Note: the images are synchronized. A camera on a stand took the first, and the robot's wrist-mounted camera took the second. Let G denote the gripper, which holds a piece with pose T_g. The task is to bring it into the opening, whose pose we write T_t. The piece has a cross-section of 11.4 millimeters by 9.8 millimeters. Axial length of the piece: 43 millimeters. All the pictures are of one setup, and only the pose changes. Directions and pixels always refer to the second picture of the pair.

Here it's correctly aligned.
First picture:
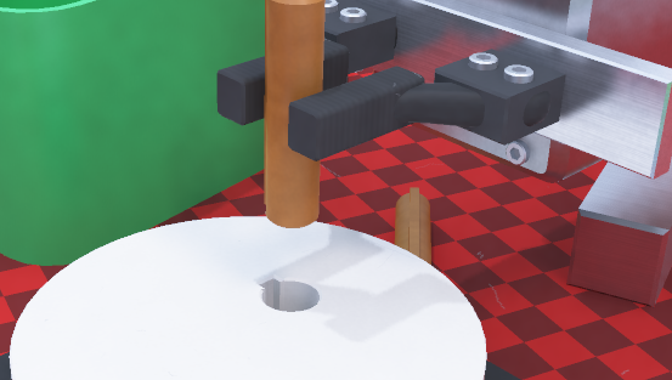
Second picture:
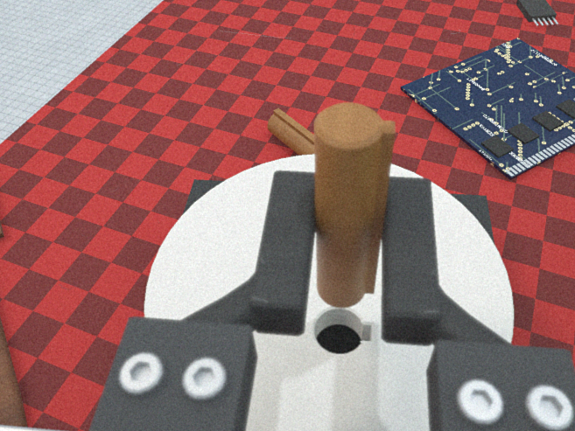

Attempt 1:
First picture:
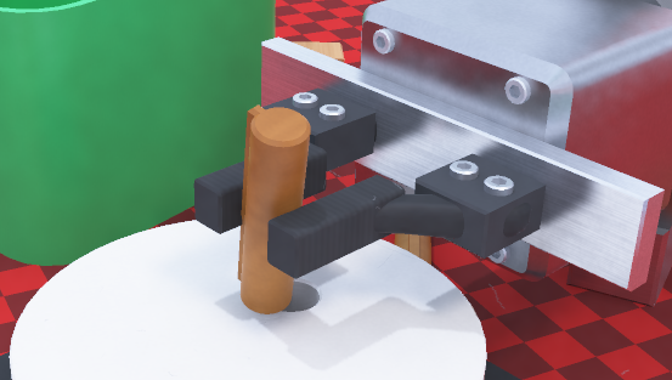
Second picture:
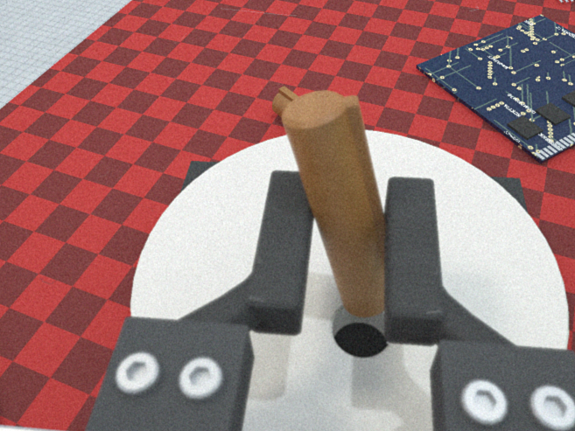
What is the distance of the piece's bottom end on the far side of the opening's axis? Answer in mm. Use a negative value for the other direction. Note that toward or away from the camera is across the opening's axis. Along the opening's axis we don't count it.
5.6
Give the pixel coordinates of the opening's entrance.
[361, 328]
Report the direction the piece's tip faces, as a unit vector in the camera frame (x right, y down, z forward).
[0.25, 0.77, 0.59]
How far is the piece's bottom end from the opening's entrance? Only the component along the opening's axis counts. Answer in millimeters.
1.4 mm
